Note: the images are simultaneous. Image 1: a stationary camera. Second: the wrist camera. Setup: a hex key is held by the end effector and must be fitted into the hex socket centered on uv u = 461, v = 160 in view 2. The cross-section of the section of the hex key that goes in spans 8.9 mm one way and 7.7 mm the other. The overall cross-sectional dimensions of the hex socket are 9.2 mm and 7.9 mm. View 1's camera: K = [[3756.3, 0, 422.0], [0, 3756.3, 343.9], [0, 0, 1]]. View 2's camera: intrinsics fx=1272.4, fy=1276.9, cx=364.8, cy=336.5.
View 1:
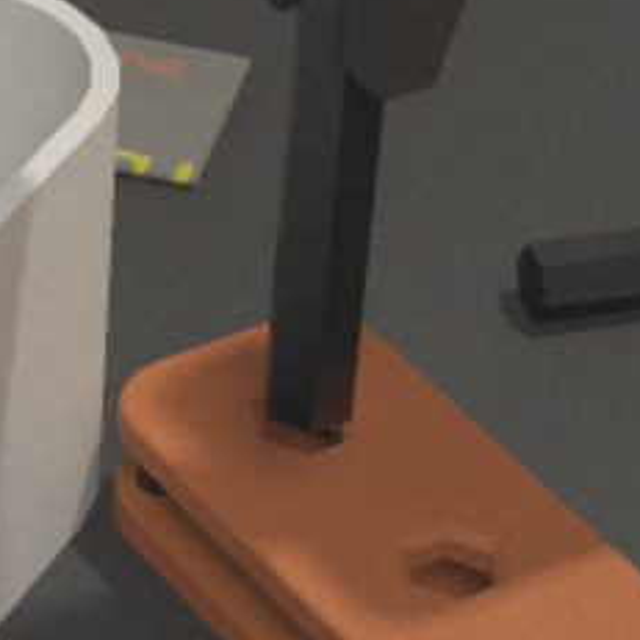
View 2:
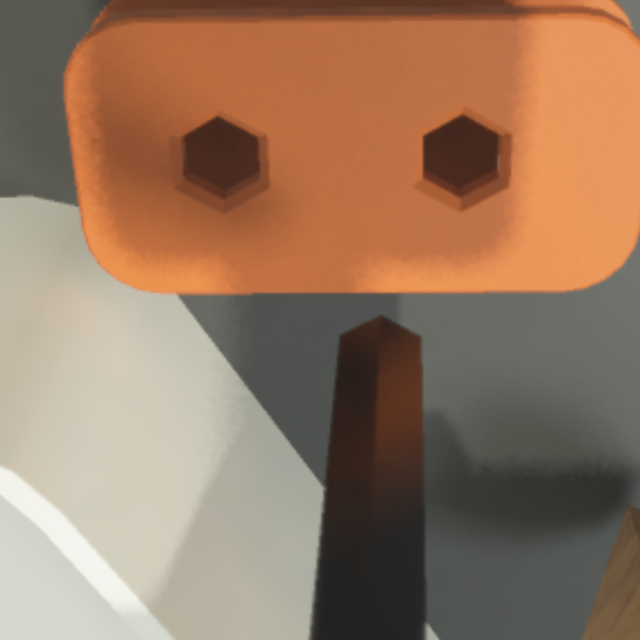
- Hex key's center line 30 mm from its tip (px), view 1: (333, 130)
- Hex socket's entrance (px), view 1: (453, 560)
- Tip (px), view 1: (307, 409)

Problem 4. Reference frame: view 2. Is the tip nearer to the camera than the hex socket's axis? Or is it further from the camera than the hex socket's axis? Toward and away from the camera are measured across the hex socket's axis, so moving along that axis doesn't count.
Further

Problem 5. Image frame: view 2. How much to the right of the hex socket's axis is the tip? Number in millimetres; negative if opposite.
-9

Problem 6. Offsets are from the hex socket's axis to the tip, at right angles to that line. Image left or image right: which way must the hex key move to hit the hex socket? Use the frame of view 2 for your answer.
Image right
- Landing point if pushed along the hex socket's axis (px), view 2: (381, 271)
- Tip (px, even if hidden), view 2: (380, 353)
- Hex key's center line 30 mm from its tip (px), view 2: (372, 555)
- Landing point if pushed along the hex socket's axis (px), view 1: (293, 554)
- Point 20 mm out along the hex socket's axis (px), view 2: (473, 246)
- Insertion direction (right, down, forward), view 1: [-0.09, 0.80, 0.60]

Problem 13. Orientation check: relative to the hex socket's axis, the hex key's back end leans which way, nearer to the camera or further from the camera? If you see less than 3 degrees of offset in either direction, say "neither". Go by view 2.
neither

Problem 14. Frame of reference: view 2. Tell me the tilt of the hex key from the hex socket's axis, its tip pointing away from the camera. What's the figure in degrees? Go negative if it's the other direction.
1
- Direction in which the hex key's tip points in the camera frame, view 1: [-0.09, 0.81, 0.58]

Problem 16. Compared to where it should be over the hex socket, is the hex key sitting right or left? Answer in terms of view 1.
left

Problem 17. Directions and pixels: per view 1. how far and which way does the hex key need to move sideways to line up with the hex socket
15 mm right

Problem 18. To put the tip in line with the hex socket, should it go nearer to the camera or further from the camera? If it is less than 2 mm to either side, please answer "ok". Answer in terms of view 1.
ok

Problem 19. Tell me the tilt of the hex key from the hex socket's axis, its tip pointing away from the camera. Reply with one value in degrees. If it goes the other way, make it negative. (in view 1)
-1

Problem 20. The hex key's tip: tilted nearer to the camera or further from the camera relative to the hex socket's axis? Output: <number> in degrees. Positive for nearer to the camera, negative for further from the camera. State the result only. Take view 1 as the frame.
1
